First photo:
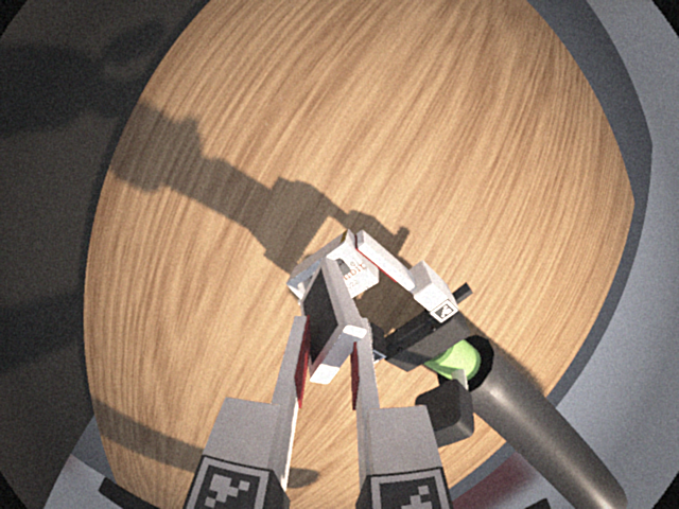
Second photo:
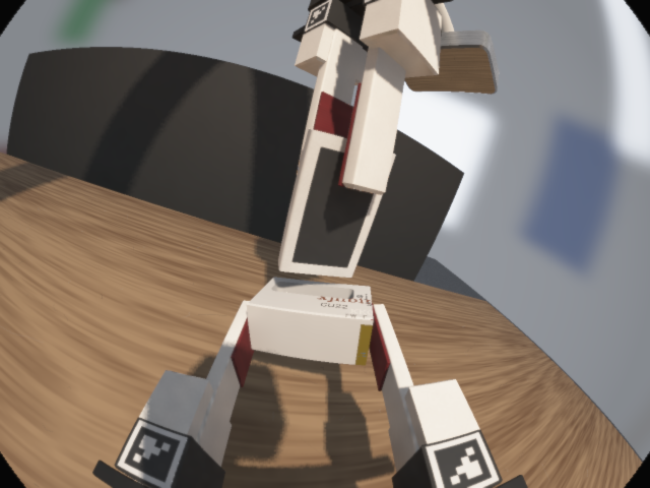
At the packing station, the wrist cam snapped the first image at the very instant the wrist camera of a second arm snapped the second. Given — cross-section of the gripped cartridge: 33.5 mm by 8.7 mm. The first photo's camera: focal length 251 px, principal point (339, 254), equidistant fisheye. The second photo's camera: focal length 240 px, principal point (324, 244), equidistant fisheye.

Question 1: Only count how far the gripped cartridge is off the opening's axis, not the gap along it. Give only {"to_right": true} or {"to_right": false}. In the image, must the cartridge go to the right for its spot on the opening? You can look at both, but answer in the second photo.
{"to_right": false}

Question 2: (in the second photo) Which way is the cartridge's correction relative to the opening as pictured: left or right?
Left

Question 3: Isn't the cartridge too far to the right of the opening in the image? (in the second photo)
Yes

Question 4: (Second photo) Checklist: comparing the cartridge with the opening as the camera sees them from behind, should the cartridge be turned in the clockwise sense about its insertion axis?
Yes

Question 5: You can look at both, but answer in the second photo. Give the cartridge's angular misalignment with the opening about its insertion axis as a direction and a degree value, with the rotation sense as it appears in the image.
anticlockwise 23 deg

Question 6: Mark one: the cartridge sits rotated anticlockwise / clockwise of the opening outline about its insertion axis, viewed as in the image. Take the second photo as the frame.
anticlockwise

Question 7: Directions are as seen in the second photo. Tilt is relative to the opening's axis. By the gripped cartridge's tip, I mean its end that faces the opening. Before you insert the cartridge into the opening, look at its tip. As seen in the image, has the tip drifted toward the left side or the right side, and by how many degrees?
The left side, 12 degrees

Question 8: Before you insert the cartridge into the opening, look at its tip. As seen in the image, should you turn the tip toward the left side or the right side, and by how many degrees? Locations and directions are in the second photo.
The right side, 12 degrees

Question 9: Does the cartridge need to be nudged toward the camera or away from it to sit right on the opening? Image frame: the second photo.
Toward it

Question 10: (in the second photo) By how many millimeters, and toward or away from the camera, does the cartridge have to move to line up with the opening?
2.7 mm toward the camera.

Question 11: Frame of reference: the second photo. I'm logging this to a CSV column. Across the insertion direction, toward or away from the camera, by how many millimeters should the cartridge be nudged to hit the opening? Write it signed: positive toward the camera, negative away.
2.7

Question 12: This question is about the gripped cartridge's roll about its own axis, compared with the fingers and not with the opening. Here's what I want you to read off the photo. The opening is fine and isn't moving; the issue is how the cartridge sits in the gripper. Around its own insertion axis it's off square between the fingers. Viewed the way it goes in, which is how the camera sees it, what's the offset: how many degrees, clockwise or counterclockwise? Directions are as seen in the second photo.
26 degrees clockwise

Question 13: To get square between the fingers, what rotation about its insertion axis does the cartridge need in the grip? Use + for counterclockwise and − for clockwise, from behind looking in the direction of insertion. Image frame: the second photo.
26°

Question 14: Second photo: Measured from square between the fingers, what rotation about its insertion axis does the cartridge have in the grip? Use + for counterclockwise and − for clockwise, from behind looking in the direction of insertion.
-26°

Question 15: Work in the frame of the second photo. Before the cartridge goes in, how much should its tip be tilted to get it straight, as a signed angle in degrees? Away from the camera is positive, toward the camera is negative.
-14°

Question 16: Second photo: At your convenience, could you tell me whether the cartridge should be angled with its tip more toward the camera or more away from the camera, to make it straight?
Toward

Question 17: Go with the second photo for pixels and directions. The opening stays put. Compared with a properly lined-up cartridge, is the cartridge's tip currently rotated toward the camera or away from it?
The tip is rotated 14° away from the camera.
